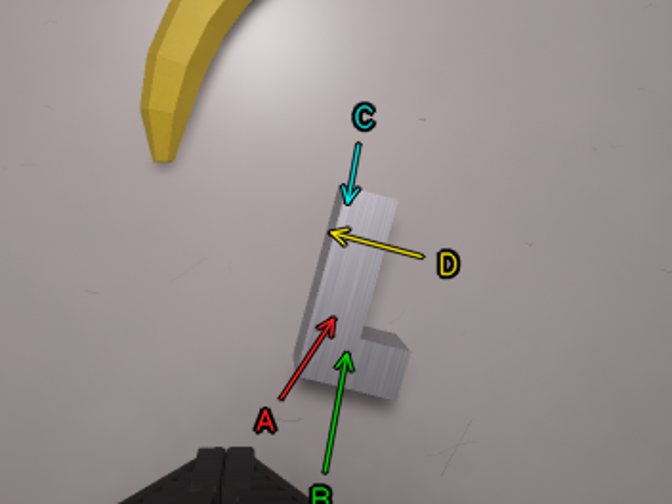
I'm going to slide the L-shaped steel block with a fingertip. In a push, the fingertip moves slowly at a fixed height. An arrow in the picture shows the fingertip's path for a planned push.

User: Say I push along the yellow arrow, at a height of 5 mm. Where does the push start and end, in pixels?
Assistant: From (422, 256) to (331, 232)

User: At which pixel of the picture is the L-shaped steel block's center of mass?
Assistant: (348, 299)

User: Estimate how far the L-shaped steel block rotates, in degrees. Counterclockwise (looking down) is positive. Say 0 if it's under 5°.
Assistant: 45
